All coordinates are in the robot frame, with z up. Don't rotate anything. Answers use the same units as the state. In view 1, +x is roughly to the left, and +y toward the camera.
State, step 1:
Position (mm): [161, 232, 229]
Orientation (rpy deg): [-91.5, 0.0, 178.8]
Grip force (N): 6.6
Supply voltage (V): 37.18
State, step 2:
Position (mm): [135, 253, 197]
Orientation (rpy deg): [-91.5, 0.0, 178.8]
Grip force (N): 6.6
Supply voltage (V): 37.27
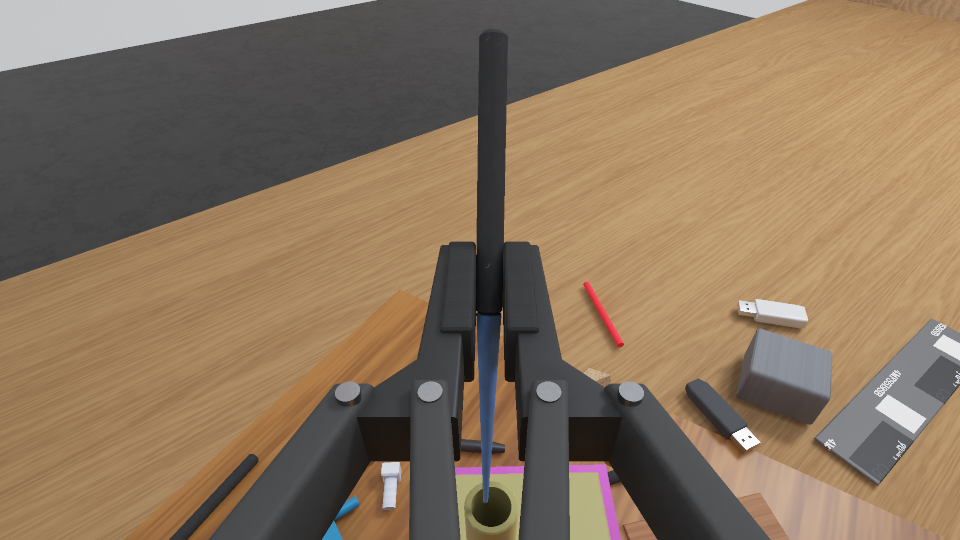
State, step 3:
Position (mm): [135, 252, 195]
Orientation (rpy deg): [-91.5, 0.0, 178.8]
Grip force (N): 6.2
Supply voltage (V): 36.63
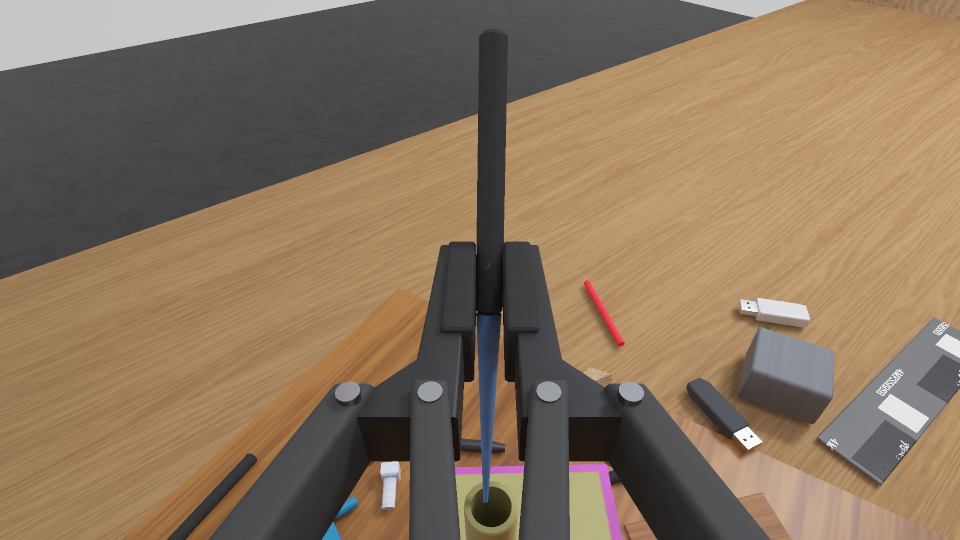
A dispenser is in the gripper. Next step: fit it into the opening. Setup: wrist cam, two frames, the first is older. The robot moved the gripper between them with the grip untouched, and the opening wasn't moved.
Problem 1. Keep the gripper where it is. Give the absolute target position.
[135, 252, 195]

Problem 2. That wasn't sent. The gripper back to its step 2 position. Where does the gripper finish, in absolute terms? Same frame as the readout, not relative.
[135, 253, 197]
